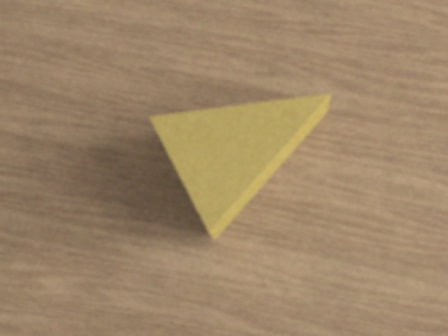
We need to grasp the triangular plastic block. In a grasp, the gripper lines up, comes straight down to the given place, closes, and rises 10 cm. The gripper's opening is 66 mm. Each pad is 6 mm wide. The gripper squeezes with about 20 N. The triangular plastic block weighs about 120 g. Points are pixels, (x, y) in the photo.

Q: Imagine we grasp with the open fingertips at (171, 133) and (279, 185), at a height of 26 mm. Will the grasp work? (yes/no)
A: no
